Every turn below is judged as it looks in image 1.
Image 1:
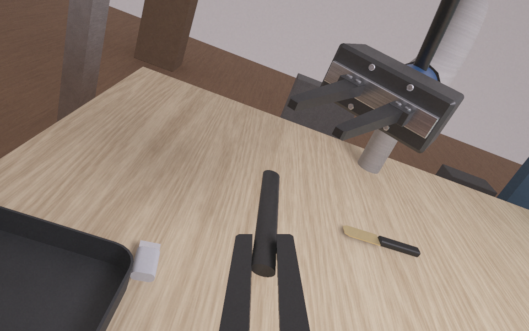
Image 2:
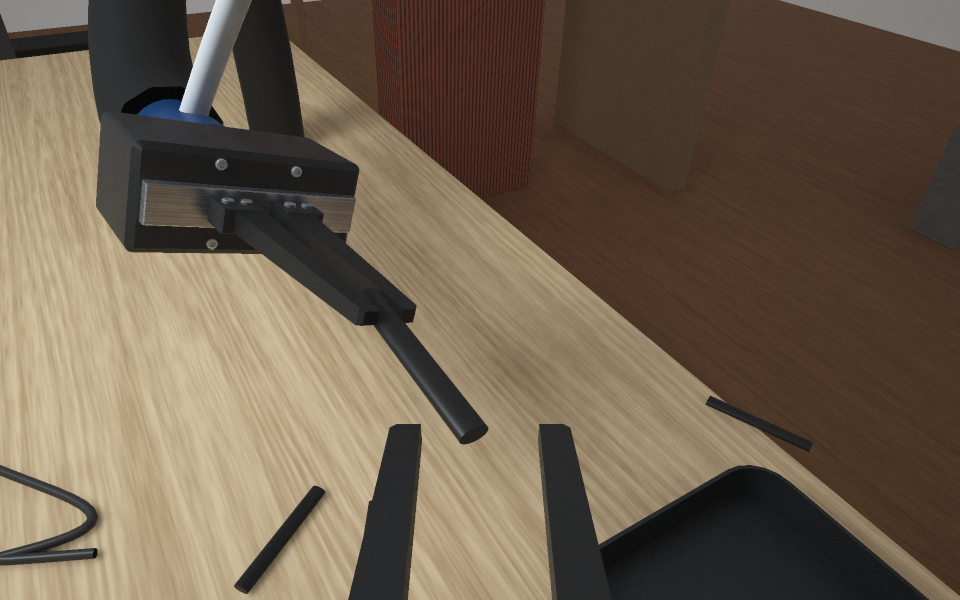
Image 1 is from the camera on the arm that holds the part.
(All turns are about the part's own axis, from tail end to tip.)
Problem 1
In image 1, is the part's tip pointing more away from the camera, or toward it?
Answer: away

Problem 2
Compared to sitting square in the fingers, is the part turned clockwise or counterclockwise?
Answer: clockwise
